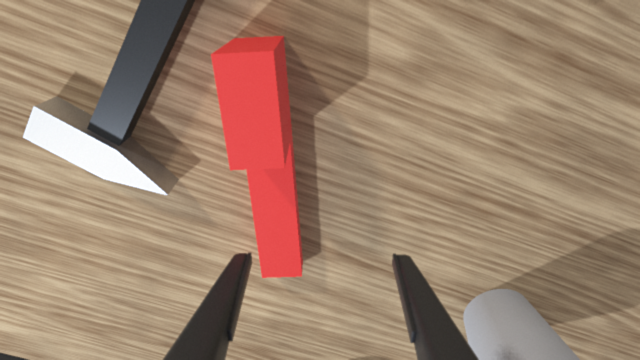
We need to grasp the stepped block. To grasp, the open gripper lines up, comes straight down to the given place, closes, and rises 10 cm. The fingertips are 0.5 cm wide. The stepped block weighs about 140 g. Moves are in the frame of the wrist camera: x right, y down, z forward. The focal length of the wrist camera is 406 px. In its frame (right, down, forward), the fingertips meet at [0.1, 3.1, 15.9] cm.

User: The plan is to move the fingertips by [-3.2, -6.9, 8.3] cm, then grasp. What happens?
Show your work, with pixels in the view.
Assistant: Open fingertips: [221, 115] and [313, 115]
Their height above the table: 1.8 cm
Way in: clear.
The fingers overlap it by 3.7 cm from their tips.
Width at the pads: 2.9 cm
Once gripped, the pads press on it head-on.
Weight: about 140 g
Center of mass: [265, 143], 1.7 cm horizontally from the middle of where it's gripped
The pads can hold that.
Answer: It's held firmly, and lifts cleanly.
